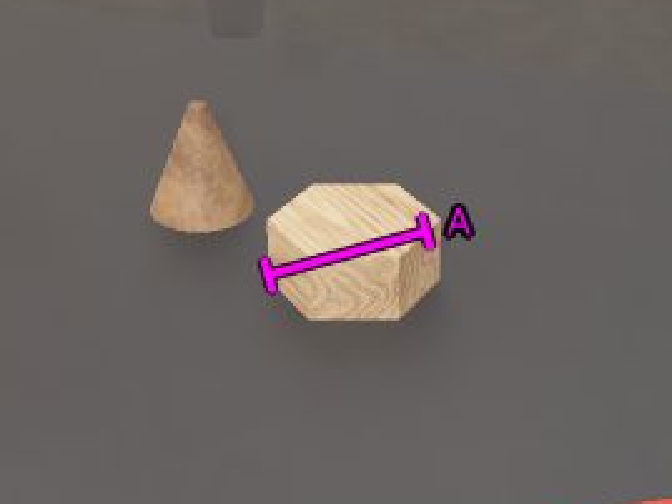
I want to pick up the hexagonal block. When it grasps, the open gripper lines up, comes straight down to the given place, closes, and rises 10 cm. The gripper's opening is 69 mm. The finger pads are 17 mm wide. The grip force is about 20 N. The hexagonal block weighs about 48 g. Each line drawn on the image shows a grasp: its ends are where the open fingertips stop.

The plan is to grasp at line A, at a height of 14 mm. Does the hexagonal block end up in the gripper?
Yes
